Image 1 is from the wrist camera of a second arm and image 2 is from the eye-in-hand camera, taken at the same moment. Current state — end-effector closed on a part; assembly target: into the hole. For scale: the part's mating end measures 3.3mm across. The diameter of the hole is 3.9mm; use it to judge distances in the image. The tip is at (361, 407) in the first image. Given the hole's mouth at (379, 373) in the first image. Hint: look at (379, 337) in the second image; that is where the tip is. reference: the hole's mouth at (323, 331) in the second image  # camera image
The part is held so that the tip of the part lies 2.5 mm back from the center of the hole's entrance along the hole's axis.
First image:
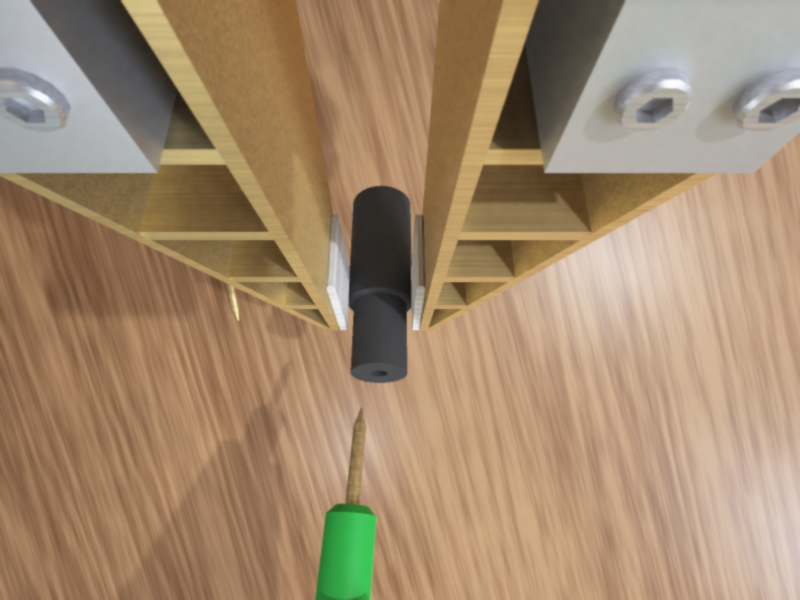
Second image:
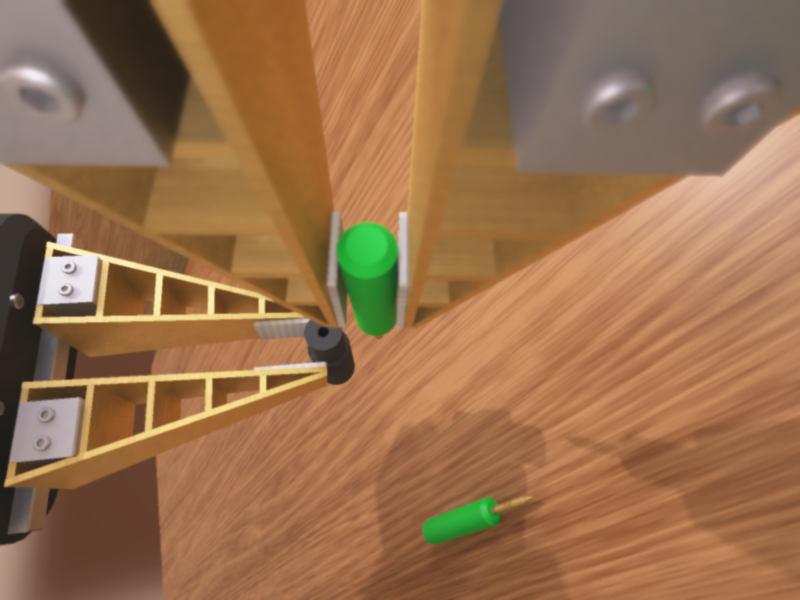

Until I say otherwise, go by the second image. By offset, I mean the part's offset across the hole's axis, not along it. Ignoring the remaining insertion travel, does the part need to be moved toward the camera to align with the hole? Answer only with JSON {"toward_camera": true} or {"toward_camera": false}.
{"toward_camera": false}

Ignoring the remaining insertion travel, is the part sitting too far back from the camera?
No.

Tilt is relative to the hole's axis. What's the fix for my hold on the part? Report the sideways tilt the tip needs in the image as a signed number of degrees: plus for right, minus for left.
-2°

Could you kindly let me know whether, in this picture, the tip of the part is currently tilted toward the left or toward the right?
The tip is tilted toward the right.

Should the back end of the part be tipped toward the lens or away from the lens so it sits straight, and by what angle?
Away from the lens, 3°

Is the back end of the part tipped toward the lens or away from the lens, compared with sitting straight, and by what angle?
Toward the lens, 3°

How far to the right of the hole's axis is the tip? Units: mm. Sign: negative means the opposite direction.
18.2

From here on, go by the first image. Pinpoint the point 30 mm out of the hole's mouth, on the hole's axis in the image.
(376, 517)

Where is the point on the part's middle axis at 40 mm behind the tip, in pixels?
(344, 586)

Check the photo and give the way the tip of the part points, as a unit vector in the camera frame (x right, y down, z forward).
[0.06, -0.86, 0.51]

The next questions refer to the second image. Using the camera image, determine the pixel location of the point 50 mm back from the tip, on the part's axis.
(372, 286)

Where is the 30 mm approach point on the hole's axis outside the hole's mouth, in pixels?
(310, 298)

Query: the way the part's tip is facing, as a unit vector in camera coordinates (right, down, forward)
[0.00, 0.31, 0.95]

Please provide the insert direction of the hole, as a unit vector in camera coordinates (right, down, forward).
[-0.02, 0.37, 0.93]

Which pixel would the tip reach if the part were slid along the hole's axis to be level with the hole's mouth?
(379, 339)

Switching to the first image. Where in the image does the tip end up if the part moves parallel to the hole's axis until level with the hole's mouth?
(362, 398)
